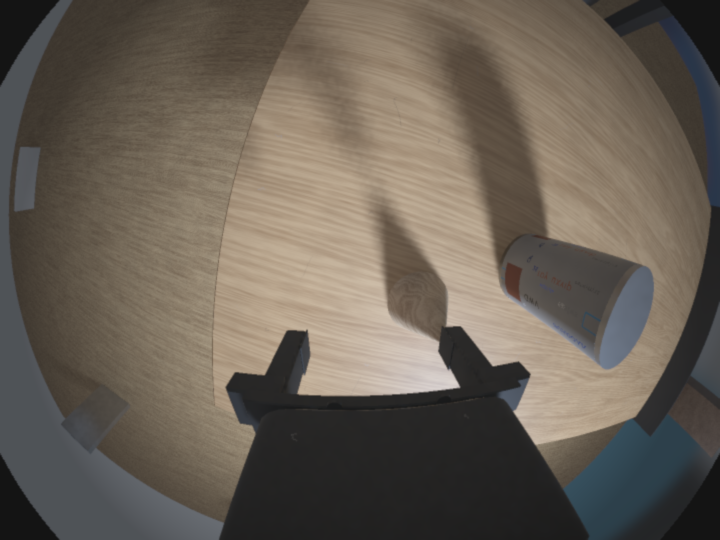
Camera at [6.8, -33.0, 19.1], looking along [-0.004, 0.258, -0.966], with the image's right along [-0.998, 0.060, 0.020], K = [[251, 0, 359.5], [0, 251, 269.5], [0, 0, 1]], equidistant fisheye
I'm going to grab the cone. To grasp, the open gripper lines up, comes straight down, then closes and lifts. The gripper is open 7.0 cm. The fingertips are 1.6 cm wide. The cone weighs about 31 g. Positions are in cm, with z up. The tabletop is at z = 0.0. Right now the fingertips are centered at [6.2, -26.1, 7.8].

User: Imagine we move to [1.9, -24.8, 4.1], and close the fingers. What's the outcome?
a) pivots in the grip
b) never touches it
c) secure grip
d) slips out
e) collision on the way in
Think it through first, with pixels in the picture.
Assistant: Open fingertips: [383, 326] and [478, 321]
Their height above the table: 4.1 cm
Way in: clear.
The fingers overlap it by 2.5 cm from their tips.
Width at the pads: 2.0 cm
Once gripped, the pads press on it about 20° from head-on.
Weight: about 31 g
Center of mass: [423, 310], 0.0 cm horizontally from the middle of where it's gripped
The pads can hold that.
Answer: c
